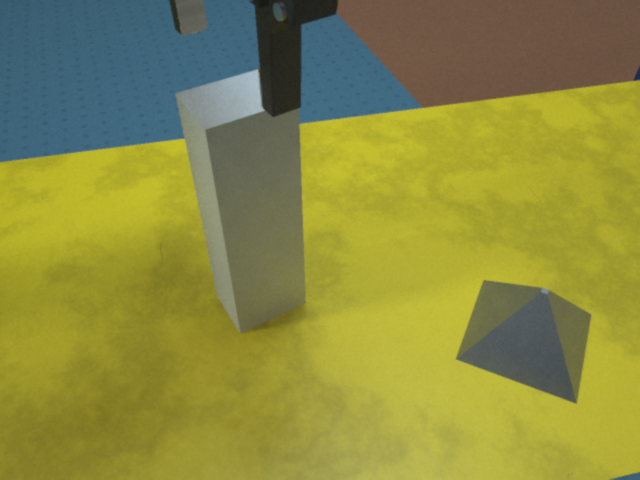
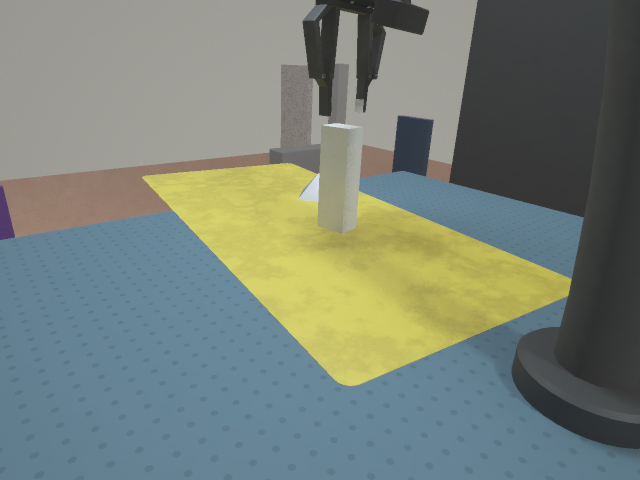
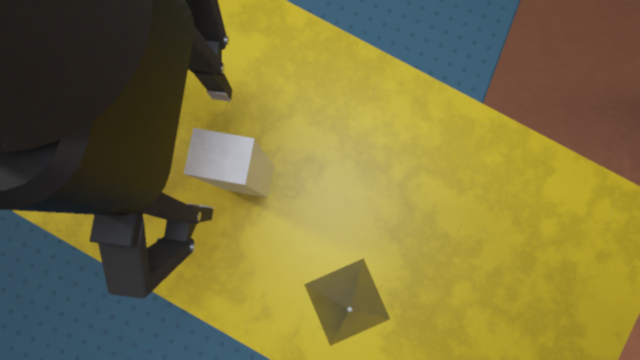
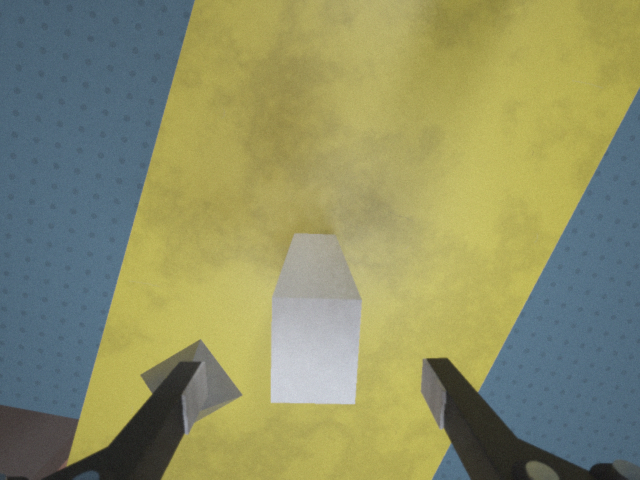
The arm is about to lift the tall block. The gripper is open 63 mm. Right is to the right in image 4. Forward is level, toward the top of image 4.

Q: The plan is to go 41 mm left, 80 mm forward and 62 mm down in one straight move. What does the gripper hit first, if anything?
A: Nothing
